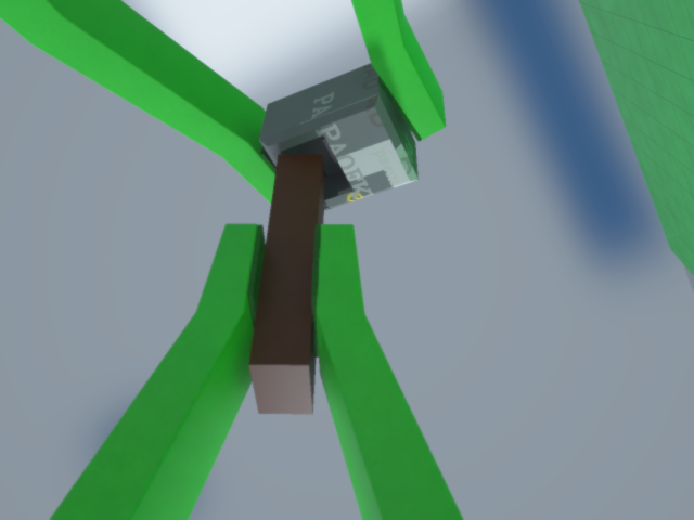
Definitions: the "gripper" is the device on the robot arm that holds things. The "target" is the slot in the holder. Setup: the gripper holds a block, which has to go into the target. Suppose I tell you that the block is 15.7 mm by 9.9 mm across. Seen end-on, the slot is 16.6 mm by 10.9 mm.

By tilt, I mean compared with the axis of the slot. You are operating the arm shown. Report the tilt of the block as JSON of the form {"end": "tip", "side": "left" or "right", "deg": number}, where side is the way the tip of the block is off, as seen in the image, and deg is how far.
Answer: {"end": "tip", "side": "left", "deg": 2}

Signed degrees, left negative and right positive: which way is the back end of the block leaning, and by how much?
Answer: +2°

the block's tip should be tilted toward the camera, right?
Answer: no

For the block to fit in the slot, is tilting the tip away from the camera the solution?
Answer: Yes

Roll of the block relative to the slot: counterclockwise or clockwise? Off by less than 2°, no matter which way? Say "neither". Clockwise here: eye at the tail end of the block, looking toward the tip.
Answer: clockwise

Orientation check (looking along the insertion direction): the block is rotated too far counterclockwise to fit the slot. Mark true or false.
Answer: False

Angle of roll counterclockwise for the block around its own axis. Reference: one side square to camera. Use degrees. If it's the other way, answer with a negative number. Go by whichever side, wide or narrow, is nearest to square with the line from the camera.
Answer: 7

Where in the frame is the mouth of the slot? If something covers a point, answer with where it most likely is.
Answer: (318, 171)

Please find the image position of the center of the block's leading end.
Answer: (302, 181)

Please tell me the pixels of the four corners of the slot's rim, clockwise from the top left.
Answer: (280, 151), (323, 135), (354, 190), (312, 204)

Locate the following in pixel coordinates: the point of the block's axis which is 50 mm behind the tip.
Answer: (285, 360)

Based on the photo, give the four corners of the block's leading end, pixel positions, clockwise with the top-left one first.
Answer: (277, 154), (322, 154), (324, 206), (283, 206)

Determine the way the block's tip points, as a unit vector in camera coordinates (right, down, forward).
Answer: [0.01, -0.73, 0.69]

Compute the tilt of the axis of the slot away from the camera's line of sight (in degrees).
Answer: 36°

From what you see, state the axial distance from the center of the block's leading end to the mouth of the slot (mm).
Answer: 1 mm

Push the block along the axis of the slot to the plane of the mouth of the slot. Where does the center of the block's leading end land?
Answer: (302, 179)

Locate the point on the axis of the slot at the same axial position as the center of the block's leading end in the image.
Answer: (317, 173)

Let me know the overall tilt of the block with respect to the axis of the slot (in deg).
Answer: 3°
